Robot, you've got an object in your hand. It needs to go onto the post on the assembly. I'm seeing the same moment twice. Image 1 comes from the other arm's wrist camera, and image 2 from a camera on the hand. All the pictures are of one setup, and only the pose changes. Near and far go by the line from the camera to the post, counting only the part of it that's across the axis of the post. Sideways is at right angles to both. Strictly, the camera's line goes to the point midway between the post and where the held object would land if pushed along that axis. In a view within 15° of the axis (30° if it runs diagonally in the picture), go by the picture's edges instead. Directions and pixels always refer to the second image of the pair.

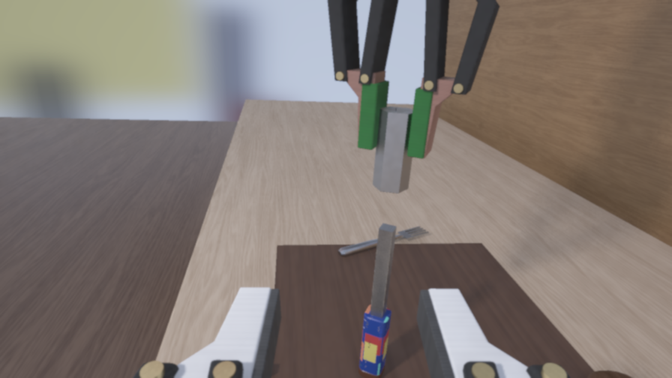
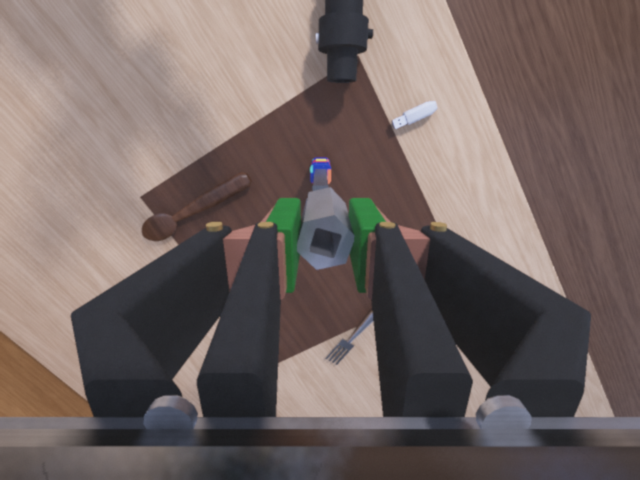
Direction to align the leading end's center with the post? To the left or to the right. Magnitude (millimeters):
2 mm left

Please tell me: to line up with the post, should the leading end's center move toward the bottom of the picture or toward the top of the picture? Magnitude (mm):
1 mm up

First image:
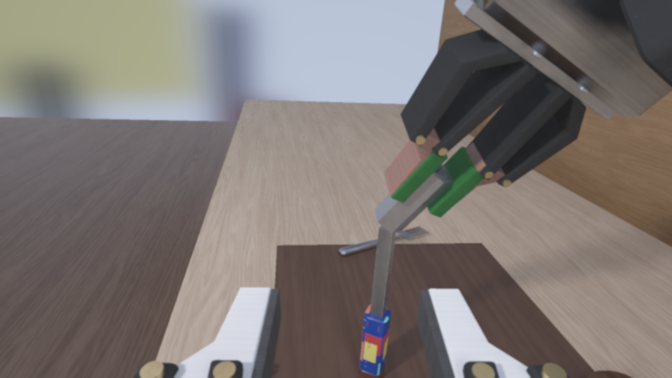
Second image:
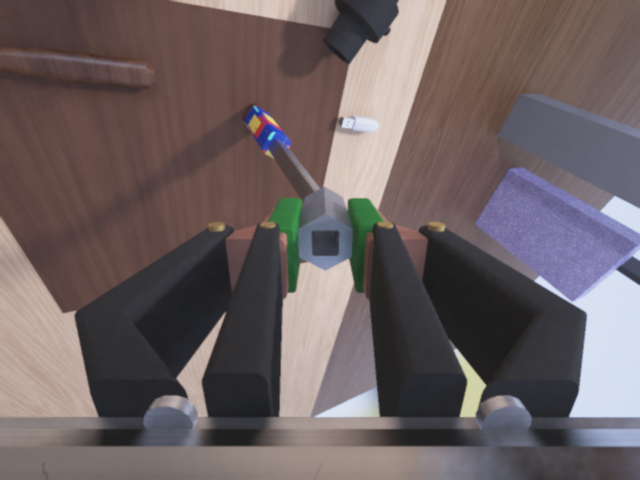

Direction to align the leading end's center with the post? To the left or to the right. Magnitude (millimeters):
1 mm left

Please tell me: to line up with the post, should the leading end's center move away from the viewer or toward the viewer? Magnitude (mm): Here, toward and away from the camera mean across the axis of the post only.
1 mm away

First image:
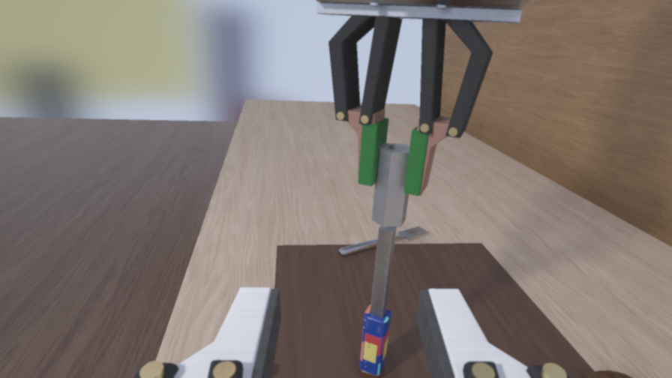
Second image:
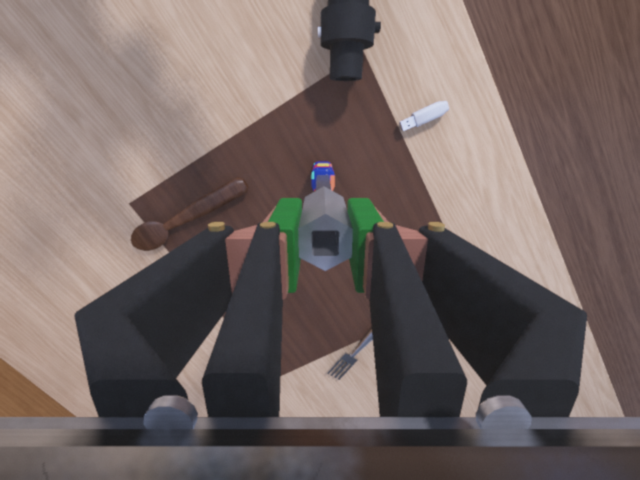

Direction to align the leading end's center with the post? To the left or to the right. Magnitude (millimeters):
0 mm

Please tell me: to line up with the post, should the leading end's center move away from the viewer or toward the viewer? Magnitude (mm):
0 mm

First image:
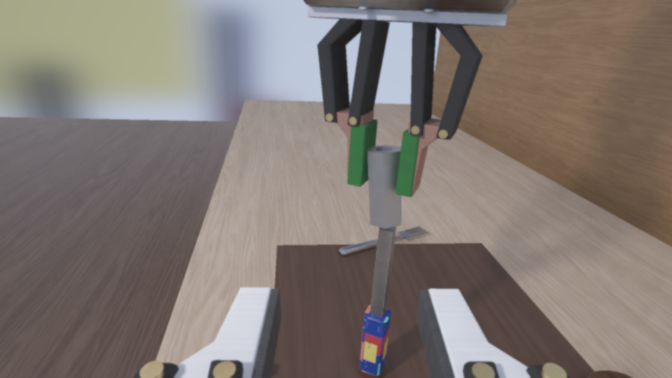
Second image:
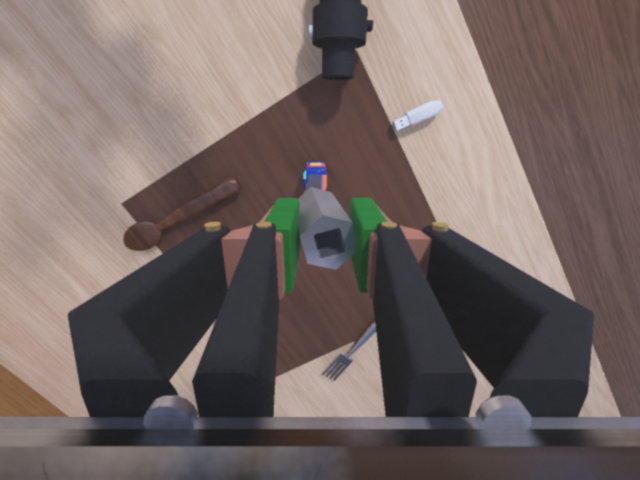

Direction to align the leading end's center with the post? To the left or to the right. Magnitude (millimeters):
2 mm left

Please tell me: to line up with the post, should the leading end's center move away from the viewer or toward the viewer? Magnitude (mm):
0 mm

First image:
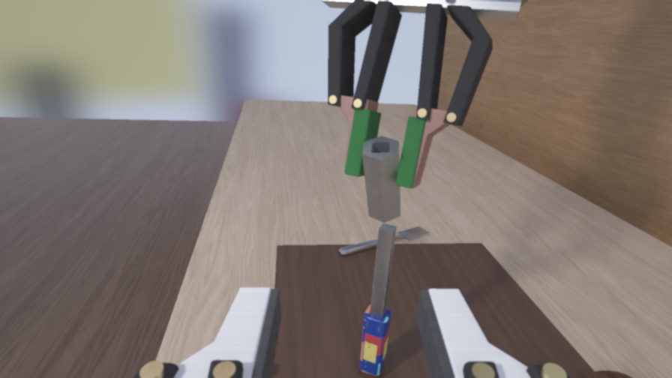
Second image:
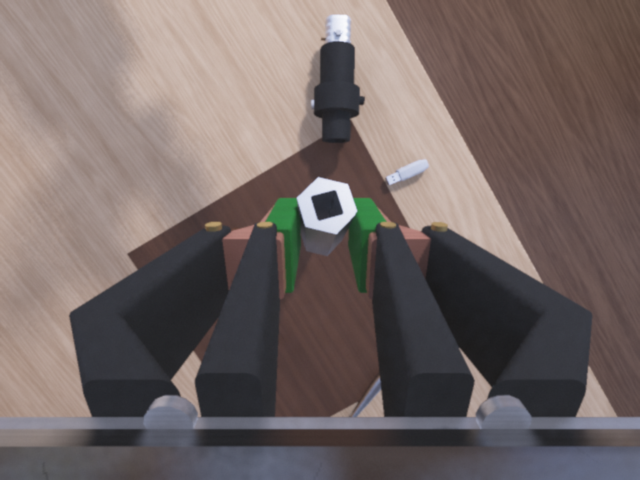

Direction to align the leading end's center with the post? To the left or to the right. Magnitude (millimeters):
2 mm left

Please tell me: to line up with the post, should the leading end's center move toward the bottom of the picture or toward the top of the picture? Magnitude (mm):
5 mm down

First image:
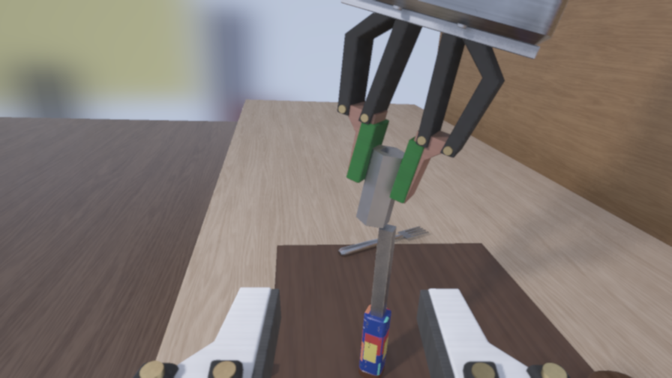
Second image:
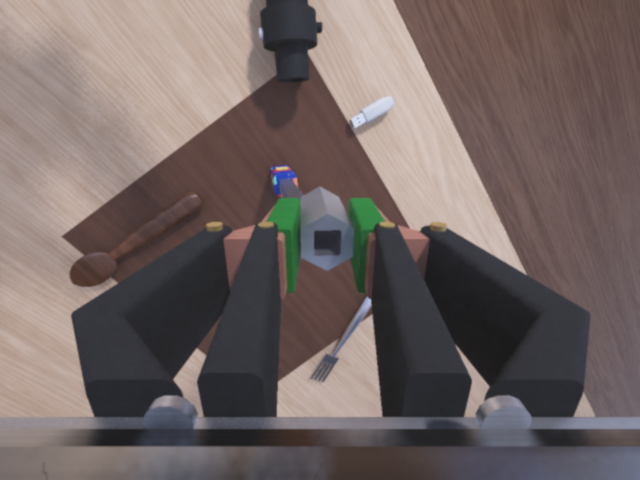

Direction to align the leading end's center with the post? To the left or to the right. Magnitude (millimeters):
11 mm left

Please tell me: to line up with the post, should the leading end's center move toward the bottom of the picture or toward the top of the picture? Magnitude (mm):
1 mm down
